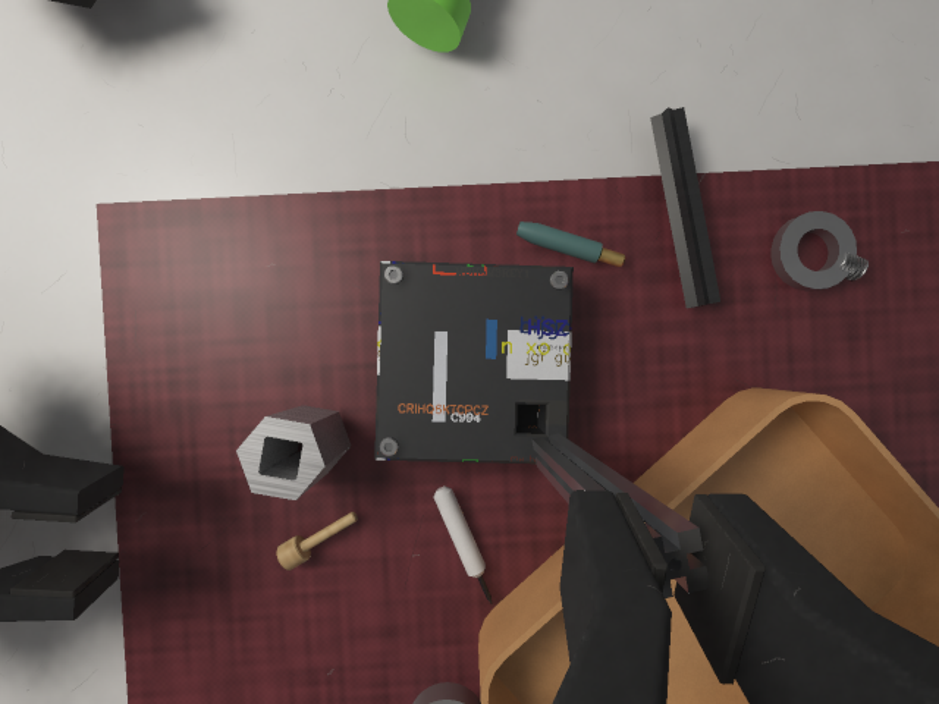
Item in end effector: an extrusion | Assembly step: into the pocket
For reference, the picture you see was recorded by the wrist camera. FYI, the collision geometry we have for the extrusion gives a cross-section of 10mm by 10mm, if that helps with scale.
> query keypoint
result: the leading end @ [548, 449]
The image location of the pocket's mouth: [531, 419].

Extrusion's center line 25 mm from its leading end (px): [566, 466]
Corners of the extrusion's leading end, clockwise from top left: [531, 439], [559, 433], [564, 460], [536, 466]
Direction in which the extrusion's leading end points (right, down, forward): [-0.06, -0.01, 1.00]
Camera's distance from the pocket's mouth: 17.4 cm
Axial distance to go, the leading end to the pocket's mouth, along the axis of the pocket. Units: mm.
Can't tell exactly when looking along the axis: roughly 0 to 15 mm. A look from the side would help.
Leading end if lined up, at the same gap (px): [534, 421]
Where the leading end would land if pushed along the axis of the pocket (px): [545, 446]
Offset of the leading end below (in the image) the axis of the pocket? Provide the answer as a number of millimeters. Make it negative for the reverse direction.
+10.1
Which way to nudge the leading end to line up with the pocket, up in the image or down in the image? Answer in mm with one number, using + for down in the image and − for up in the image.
-10.1
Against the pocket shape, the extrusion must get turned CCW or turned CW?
CW
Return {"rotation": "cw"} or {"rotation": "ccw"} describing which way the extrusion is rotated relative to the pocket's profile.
{"rotation": "ccw"}
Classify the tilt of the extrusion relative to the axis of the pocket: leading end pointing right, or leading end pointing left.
Left
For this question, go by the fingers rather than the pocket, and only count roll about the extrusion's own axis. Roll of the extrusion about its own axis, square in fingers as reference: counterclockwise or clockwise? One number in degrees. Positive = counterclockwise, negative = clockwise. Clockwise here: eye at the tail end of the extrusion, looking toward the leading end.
+13
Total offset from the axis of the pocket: 11.2 mm
